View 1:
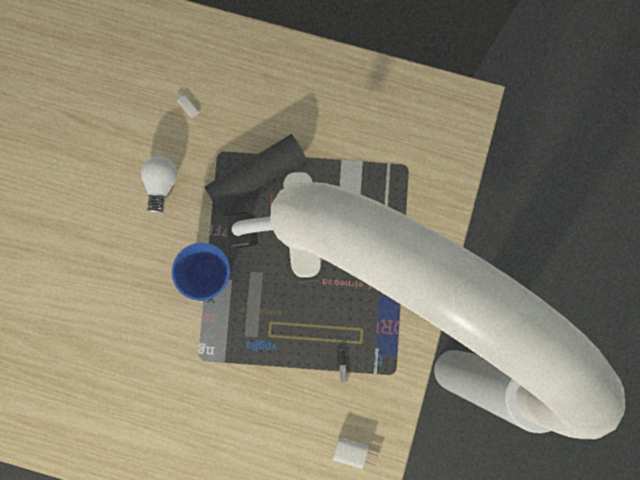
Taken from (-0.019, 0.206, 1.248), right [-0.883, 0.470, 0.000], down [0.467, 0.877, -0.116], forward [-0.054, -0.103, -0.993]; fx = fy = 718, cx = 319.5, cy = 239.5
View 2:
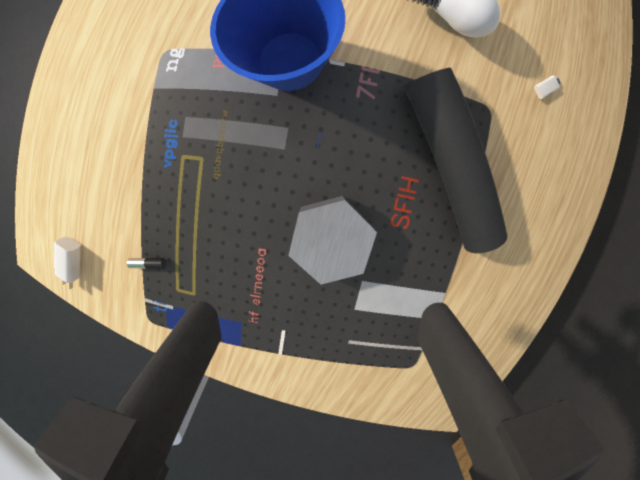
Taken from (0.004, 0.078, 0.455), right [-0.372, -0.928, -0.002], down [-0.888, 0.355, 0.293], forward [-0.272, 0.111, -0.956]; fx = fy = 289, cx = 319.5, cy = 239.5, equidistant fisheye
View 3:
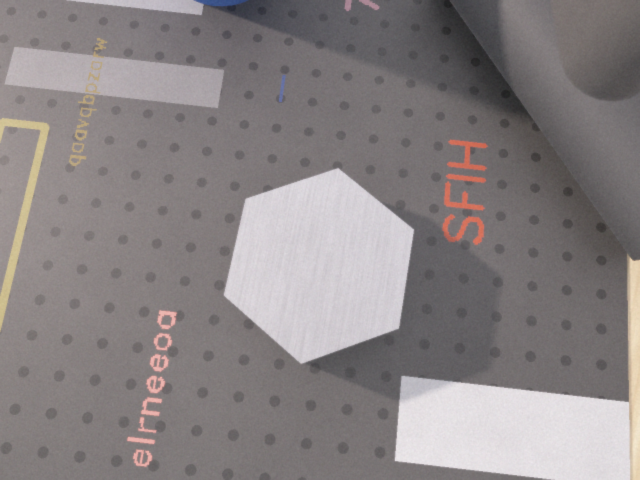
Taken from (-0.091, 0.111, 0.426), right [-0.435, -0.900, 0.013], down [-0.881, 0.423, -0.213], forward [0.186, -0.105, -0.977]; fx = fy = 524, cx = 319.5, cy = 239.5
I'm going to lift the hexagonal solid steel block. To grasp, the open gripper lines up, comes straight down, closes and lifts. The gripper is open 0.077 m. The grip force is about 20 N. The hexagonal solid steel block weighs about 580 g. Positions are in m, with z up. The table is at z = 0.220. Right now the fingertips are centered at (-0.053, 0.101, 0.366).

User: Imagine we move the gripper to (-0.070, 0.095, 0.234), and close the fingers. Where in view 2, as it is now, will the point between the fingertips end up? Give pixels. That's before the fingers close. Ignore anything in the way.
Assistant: (334, 248)

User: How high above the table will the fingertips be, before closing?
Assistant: 0.014 m

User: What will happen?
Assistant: It's held firmly, and lifts cleanly.
